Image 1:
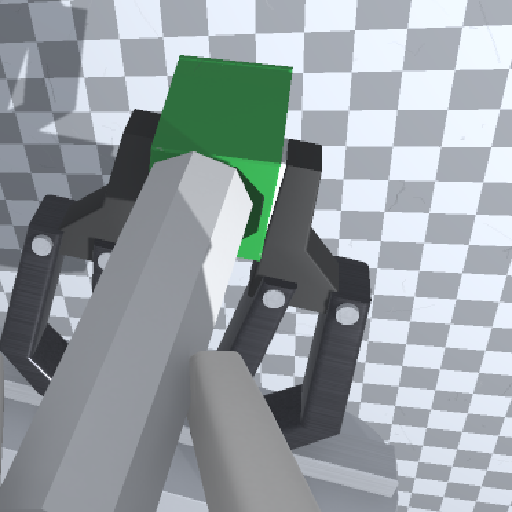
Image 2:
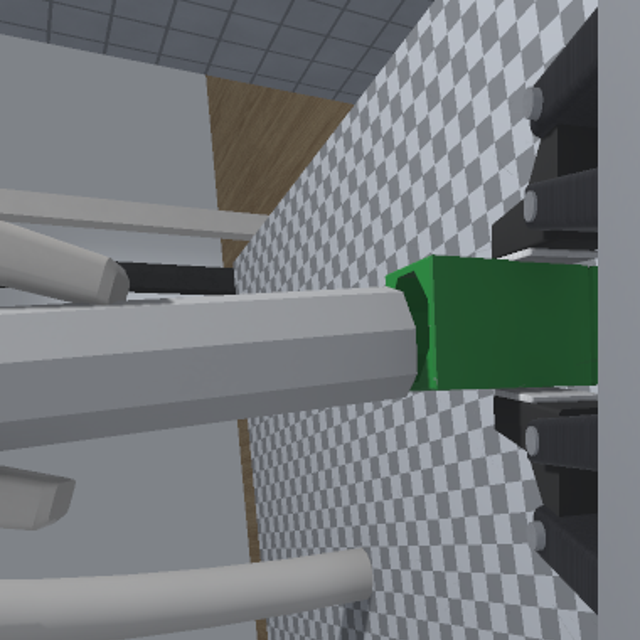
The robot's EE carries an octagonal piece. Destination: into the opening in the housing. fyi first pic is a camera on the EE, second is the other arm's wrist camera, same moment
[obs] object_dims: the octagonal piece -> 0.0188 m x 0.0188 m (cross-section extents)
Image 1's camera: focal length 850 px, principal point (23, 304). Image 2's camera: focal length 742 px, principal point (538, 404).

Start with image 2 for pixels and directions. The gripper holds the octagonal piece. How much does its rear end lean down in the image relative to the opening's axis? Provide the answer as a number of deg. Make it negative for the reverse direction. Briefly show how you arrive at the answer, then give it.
Tip at (396, 341)
50 mm back along its center line: (68, 372)
If it were straight, that would be at (65, 340)
The difference has a component of 31.7 px down in the image
At about 6.94 px/mm, that's 31.7 / 6.94 = 4.6 mm
Its rear end leans asin(4.6 / 50) = 5° that way, so its tip points up in the image
Answer: +5

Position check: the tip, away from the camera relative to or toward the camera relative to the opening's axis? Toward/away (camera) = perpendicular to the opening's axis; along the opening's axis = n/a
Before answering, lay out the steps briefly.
Image 2: tip at (396, 341), opening at (407, 328)
Image 1: tip at (195, 199), opening at (207, 207)
Let g be the gap along the axis, d the offset away from image 2's camera, and s the offset downward in image 2
s ≈ 2.4 mm
In image 2 it looks 2.0 mm out along the axis: 0.93 g + 0.36 d = 2.0
In image 1 it looks -0.9 mm out along the axis: 0.61 g - 0.79 d - 0.03 s = -0.9
Solving: g = 1.3 mm, d = 2.1 mm
Answer: Away
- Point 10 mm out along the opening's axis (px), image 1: (199, 242)
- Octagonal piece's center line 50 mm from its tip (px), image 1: (114, 404)
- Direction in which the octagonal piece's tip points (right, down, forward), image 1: [0.36, -0.66, 0.66]
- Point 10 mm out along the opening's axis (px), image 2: (352, 327)
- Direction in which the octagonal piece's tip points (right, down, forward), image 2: [0.85, -0.13, 0.50]
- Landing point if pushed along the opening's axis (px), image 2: (403, 341)
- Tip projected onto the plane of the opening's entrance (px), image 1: (196, 195)
